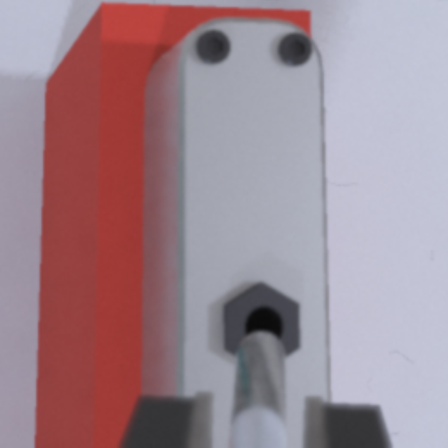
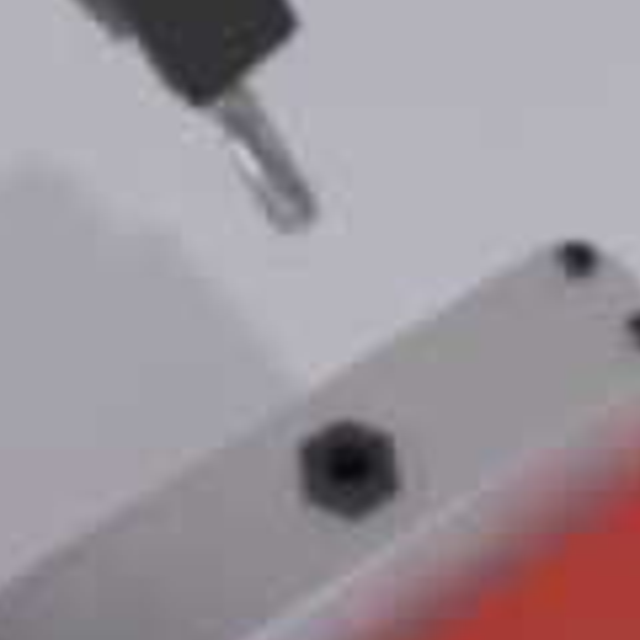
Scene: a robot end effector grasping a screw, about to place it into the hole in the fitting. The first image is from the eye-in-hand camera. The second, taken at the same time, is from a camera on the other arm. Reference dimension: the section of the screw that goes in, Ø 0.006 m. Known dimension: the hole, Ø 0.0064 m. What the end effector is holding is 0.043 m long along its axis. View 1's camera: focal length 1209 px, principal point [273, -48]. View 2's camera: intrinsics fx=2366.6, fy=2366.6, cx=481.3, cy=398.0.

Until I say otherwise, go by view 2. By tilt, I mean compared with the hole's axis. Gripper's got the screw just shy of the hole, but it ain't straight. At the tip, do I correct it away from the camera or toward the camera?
Away
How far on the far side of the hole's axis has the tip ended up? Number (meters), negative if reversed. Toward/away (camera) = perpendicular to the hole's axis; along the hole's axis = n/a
+0.0081
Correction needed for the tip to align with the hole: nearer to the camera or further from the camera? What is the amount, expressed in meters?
Nearer, 0.0081 m
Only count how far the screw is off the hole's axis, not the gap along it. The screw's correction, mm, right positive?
7.7 mm
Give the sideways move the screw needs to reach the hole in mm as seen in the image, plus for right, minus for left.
+7.7 mm
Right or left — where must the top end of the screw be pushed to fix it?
It must be pushed to the right.
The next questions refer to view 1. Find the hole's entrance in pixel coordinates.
[264, 326]
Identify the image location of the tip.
[260, 355]
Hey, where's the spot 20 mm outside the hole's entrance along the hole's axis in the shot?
[300, 335]
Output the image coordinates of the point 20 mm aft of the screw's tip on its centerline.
[258, 425]
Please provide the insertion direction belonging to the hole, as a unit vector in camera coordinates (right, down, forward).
[-0.27, 0.23, 0.94]
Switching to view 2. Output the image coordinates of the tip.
[295, 215]
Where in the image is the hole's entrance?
[349, 463]
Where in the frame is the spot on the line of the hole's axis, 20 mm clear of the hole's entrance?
[355, 377]
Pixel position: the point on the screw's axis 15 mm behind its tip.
[244, 132]
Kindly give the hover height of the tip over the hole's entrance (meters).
0.0402 m
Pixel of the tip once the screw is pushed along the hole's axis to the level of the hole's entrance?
[290, 404]
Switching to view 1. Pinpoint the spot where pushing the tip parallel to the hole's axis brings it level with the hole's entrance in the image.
[194, 334]
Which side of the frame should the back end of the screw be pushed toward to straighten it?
Right
